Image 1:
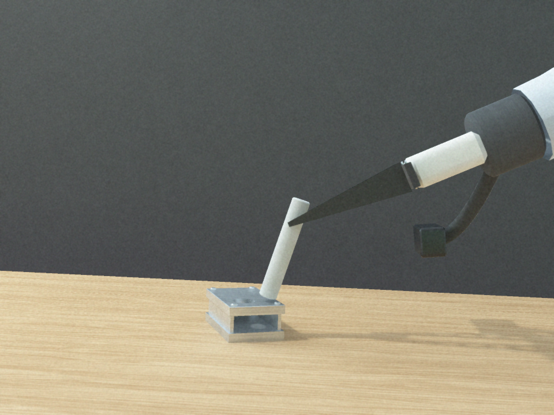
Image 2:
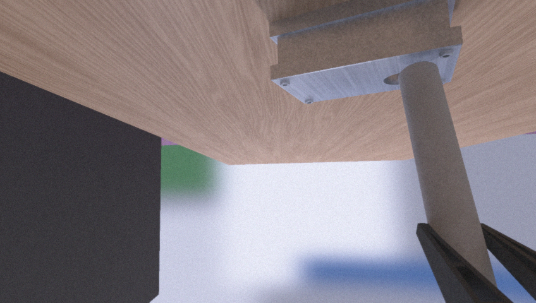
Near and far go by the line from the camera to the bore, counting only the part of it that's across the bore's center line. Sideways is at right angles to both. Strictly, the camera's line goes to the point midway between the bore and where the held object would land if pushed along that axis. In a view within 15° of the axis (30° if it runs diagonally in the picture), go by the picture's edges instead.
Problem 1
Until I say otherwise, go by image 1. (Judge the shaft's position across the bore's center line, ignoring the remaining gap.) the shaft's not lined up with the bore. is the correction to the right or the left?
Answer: to the left
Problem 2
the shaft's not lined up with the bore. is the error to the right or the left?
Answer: to the right
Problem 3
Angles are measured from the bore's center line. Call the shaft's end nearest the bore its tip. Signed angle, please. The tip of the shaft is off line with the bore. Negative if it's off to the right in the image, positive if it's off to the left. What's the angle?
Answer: 17°
